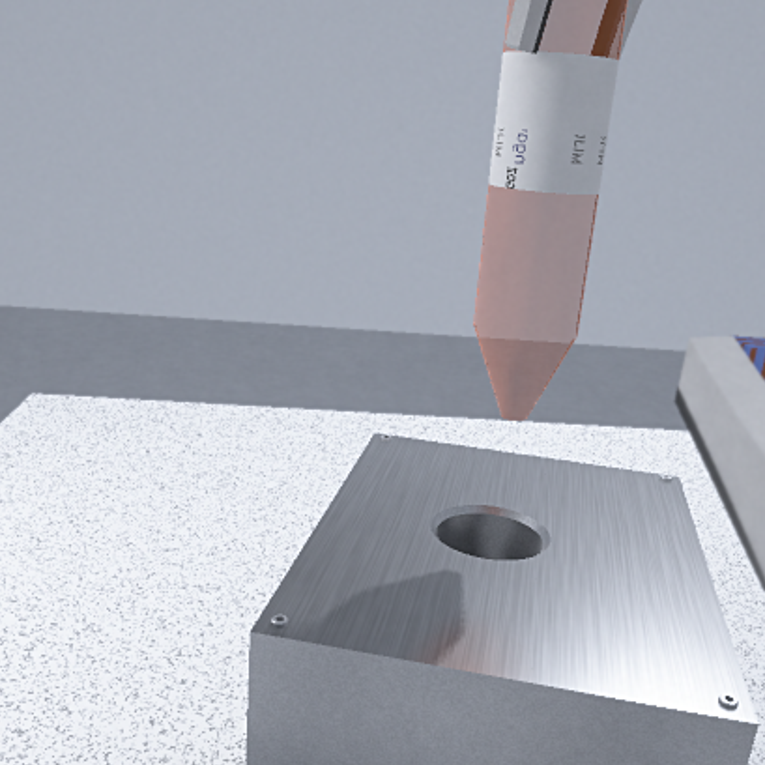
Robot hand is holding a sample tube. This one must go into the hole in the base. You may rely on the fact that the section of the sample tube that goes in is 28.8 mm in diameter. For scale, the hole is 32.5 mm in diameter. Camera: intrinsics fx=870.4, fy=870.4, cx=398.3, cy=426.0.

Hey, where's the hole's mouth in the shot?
(490, 530)
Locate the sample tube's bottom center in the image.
(513, 417)
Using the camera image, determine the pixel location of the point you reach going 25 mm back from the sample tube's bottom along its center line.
(524, 332)
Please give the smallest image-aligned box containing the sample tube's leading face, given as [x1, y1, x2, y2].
[501, 412, 526, 421]
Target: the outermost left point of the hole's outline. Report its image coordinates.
(437, 522)
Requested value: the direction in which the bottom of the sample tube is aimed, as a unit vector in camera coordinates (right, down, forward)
[-0.08, 0.94, 0.33]
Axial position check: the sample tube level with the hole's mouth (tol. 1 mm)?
no
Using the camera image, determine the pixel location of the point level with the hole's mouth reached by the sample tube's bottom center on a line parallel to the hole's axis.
(497, 531)
